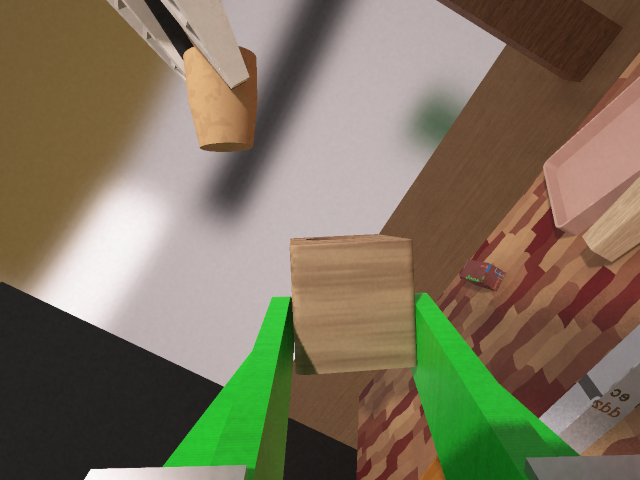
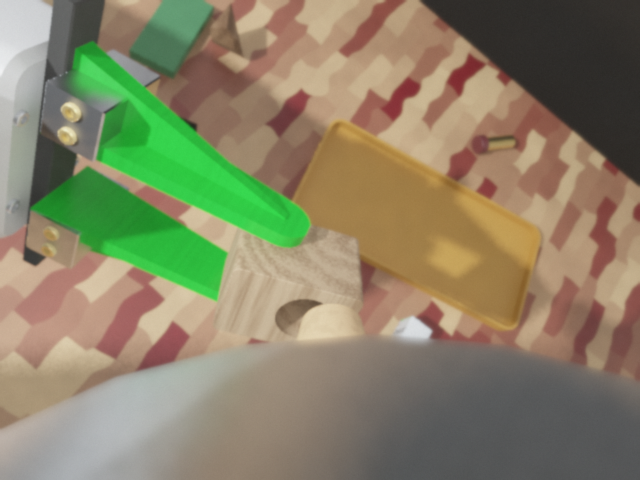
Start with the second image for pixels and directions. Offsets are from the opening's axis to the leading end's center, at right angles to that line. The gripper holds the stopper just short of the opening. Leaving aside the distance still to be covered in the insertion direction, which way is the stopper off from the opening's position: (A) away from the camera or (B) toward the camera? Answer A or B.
B
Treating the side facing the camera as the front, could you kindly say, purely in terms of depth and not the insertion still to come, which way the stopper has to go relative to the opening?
Toward the back
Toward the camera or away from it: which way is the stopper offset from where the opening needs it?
Toward
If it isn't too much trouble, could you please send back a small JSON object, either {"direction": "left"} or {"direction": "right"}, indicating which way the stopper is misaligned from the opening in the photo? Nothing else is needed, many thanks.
{"direction": "right"}
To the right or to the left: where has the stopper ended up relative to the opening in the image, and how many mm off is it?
To the right, 7.1 mm
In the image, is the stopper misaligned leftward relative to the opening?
No
